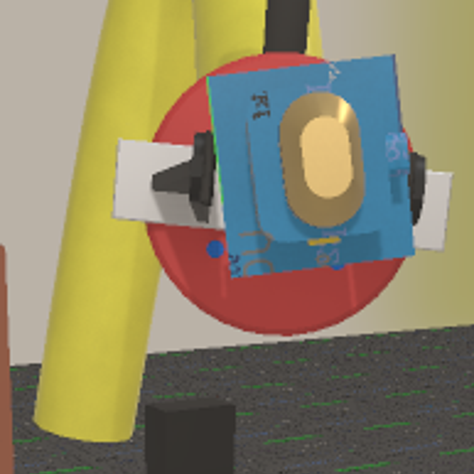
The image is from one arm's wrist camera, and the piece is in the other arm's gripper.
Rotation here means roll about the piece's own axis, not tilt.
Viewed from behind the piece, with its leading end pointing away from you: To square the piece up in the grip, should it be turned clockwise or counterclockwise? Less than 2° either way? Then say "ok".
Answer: Counterclockwise
